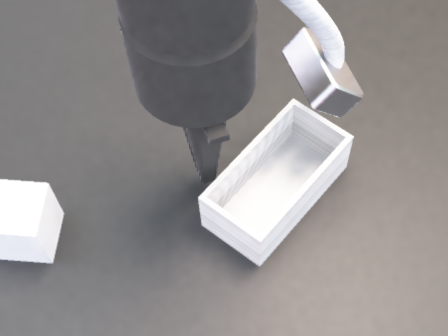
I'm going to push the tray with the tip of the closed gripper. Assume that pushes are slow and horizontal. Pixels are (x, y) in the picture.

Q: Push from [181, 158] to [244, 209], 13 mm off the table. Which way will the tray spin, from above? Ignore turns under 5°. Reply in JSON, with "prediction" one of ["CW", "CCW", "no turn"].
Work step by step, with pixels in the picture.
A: In the picture, it goes mostly right.
The center of mass is at [276, 184].
The push's line passes below the center of mass.
Pushing right, below the center of mass, turns it counterclockwise.
Answer: {"prediction": "CCW"}
